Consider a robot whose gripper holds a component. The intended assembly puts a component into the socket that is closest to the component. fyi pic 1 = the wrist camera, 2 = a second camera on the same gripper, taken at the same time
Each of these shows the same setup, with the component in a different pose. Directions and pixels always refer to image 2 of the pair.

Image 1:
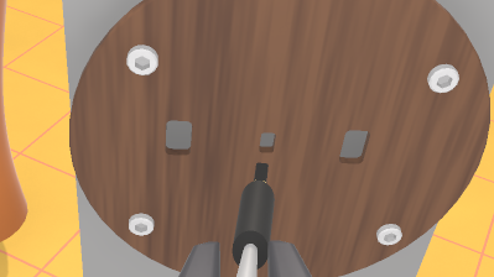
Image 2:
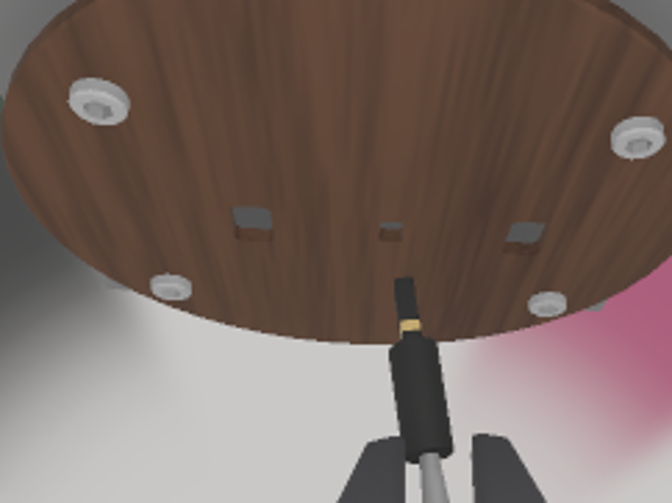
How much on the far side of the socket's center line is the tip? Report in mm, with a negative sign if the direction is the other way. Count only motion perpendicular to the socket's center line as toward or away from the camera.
-0.9
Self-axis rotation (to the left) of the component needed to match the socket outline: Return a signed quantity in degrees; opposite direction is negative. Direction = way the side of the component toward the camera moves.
-2
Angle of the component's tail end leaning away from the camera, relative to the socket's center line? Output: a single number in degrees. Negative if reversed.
4
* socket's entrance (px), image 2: (391, 232)
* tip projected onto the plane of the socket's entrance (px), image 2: (403, 229)

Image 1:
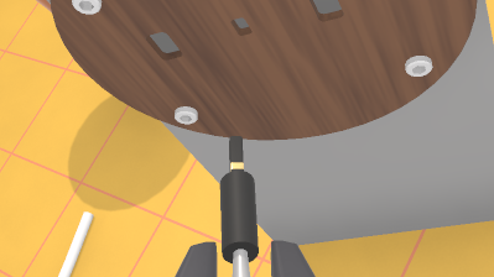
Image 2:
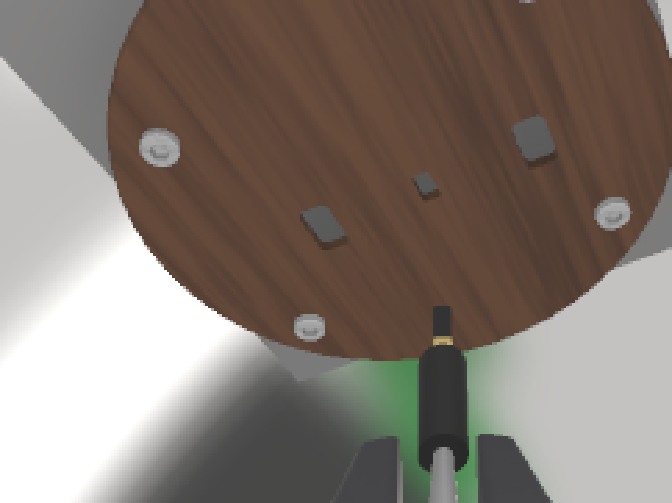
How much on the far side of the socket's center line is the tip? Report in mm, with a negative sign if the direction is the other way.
0.0
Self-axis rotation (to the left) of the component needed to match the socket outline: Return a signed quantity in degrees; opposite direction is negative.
26
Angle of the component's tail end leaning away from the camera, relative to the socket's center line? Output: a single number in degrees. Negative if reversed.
1
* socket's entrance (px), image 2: (426, 187)
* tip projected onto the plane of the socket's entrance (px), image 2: (426, 187)
